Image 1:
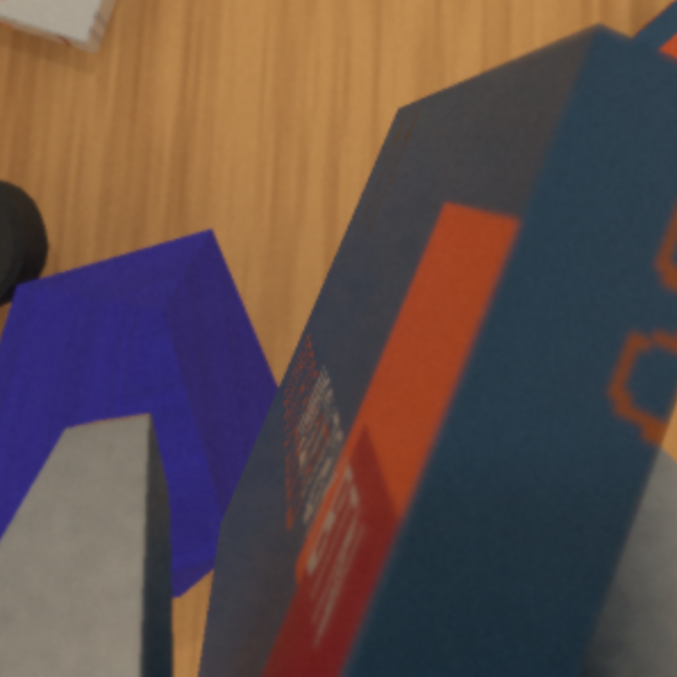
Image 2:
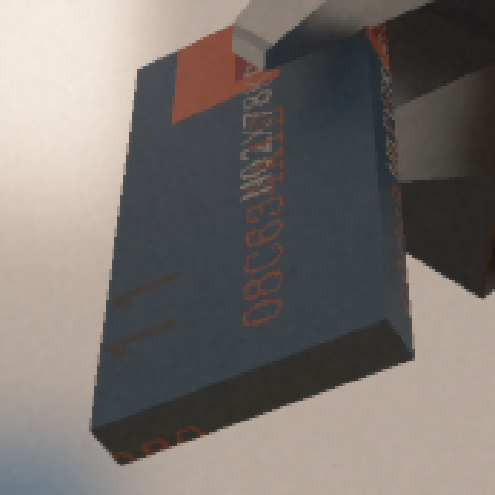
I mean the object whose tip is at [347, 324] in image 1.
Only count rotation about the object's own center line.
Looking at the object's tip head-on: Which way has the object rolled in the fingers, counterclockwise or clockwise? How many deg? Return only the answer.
Counterclockwise, 32 degrees
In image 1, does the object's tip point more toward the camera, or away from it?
Away
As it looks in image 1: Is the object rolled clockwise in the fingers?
Yes
